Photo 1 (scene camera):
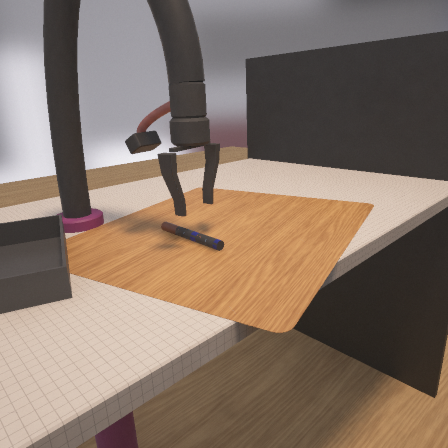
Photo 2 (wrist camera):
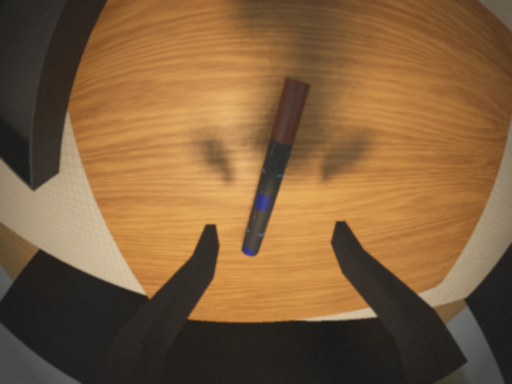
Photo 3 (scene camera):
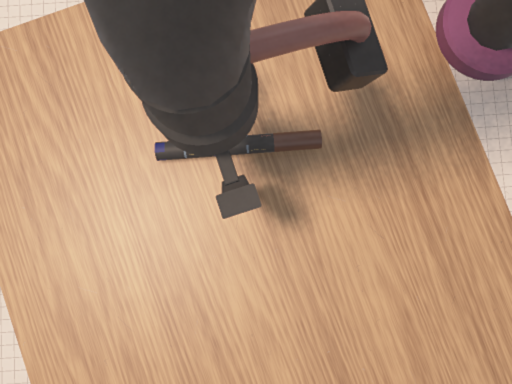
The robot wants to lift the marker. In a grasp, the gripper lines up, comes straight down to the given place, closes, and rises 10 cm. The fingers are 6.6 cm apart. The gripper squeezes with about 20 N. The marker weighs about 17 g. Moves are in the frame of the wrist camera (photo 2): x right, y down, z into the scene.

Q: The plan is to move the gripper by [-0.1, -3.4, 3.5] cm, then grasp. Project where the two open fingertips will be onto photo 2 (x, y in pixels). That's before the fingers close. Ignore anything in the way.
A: [225, 178] and [315, 177]

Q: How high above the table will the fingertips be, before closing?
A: 0.5 cm

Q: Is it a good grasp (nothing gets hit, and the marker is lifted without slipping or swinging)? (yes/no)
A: yes

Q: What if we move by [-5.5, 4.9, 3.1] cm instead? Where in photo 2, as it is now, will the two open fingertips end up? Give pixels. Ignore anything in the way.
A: [161, 283] and [242, 289]

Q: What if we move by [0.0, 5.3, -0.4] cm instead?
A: [221, 318] and [327, 314]

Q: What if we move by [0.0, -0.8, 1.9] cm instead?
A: [222, 218] and [323, 216]

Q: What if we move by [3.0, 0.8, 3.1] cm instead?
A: [267, 237] and [353, 233]

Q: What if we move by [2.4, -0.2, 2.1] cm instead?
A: [260, 226] and [353, 222]

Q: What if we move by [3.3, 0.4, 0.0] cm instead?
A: [275, 243] and [378, 236]

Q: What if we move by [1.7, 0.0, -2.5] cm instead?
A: [246, 248] and [380, 239]
